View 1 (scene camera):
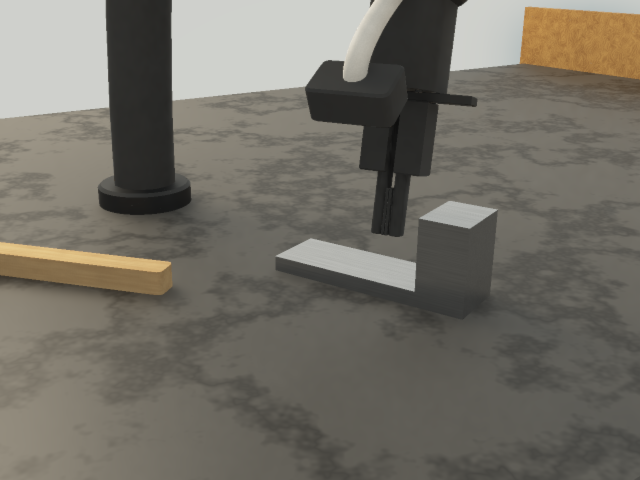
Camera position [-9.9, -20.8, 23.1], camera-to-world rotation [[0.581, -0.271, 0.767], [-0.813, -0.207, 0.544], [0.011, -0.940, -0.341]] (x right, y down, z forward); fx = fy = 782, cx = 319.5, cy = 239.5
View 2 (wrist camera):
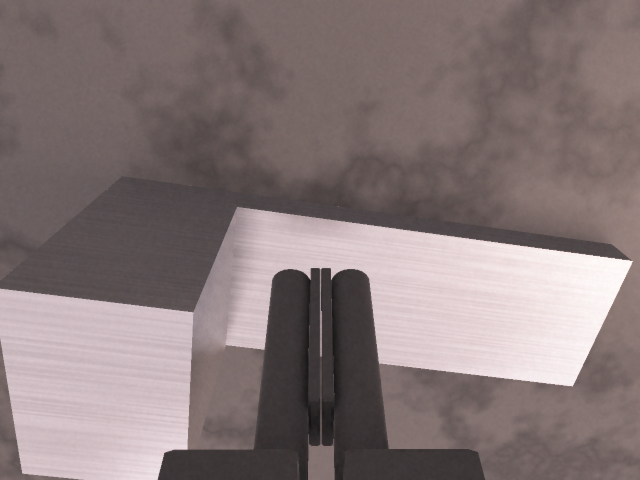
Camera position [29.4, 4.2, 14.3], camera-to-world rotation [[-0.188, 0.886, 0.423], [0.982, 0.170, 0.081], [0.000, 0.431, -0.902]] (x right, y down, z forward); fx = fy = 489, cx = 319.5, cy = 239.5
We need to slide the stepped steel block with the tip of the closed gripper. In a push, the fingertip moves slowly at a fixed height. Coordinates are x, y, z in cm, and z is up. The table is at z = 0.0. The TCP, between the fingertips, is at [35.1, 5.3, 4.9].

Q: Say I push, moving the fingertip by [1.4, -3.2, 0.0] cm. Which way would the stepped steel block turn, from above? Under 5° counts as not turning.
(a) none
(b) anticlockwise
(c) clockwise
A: b
